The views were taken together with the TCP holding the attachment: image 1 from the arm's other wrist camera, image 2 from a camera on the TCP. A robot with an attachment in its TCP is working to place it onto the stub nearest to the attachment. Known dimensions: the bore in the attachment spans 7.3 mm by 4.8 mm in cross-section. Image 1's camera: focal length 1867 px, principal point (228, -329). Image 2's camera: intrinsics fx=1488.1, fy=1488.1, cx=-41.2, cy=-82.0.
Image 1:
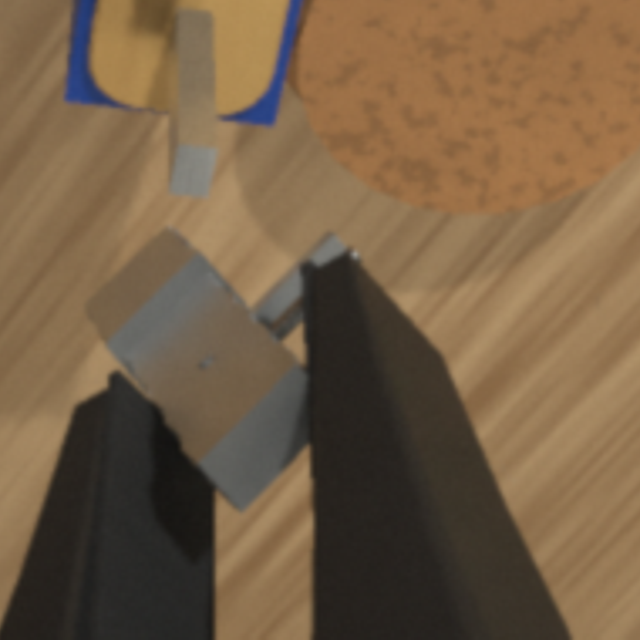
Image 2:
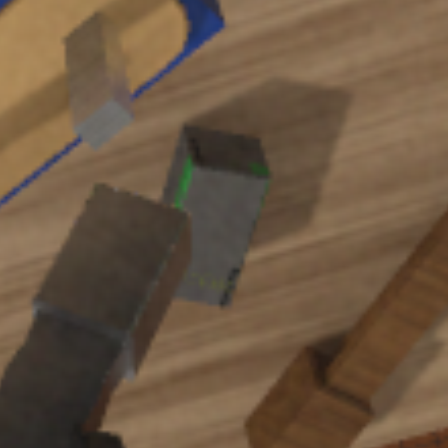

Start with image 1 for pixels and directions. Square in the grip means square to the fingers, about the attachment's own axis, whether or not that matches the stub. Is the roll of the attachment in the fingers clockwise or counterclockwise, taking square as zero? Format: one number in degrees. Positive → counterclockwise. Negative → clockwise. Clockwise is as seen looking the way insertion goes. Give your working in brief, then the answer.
Across its leading end, its midline runs from (111, 341) to (198, 256)
Square in the fingers, that would run from (106, 335) to (203, 262)
So it's rolled about 7° counterclockwise
Answer: 7

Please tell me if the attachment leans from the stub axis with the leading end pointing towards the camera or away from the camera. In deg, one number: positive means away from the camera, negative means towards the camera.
32

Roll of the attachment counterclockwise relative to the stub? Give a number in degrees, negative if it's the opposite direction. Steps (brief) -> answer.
Across its leading end, its midline runs from (111, 341) to (198, 256)
Matched to the stub, that would run from (149, 360) to (161, 237)
So it's rolled about 42° clockwise
Answer: -42
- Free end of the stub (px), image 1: (193, 171)
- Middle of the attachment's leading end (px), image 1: (155, 298)
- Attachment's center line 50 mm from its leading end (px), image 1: (262, 428)
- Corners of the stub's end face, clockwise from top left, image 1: (178, 144), (218, 148), (207, 198), (168, 193)
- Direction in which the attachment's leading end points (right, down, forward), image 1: [-0.19, 0.14, 0.97]
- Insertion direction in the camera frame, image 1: [-0.03, -0.41, 0.91]
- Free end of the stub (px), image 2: (103, 124)
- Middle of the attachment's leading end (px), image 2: (144, 220)
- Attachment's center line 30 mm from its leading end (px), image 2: (32, 436)
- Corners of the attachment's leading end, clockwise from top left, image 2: (95, 179), (191, 210), (192, 260), (100, 229)
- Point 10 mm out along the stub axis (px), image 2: (109, 167)
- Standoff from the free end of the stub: 18.4 mm
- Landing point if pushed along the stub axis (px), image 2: (130, 137)
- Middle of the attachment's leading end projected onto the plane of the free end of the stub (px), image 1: (156, 176)

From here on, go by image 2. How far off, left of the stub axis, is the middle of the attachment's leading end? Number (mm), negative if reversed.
-3.2

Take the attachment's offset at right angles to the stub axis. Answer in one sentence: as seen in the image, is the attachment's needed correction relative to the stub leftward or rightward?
Its needed correction is leftward.

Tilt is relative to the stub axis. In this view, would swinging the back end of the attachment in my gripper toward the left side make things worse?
Yes

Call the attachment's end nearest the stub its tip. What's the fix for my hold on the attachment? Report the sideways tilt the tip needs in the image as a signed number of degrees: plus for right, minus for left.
-30°
